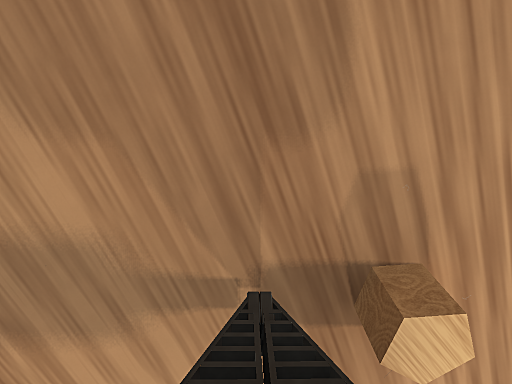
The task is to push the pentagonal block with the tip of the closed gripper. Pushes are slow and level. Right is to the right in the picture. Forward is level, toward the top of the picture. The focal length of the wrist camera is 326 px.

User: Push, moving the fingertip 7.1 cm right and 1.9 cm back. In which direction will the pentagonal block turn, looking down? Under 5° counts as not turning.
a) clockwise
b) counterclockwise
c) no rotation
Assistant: b
